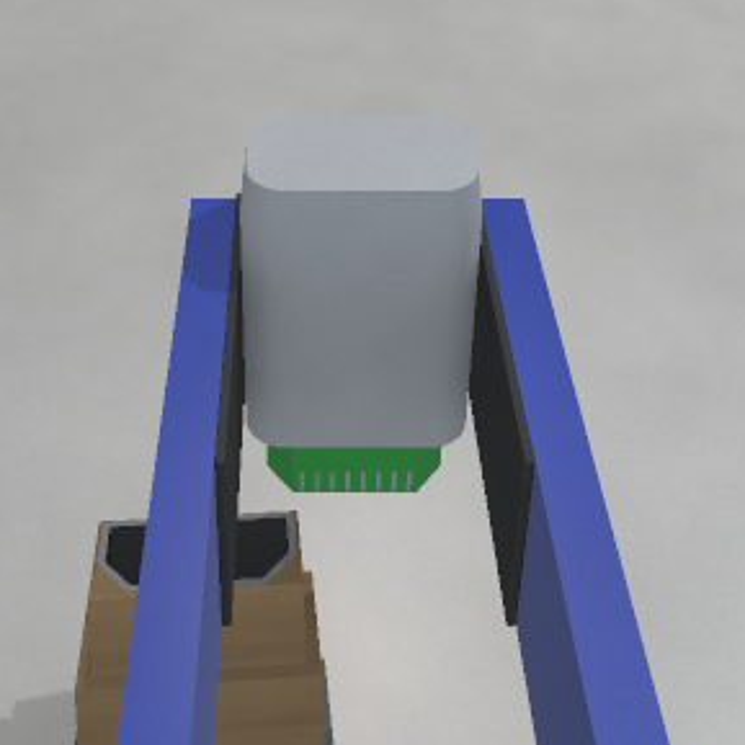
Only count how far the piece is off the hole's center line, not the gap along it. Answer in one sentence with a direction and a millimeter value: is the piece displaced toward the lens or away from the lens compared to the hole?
It is displaced 7.1 mm away from the lens.
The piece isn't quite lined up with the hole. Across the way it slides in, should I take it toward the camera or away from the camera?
toward
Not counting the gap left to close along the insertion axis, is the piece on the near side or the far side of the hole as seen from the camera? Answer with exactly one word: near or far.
far
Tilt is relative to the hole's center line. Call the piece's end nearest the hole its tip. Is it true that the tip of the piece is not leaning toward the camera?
Yes
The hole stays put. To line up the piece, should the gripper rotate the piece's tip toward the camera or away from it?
Rotate the tip 13° toward the camera.
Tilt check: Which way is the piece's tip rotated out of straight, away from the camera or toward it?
The tip is rotated 13° away from the camera.
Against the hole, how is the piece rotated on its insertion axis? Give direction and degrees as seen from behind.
Clockwise 4°
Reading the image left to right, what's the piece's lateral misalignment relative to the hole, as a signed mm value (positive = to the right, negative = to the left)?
+20.5 mm
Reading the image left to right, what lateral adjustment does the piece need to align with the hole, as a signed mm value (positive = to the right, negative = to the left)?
-20.5 mm
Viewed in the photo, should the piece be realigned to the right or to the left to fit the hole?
Left
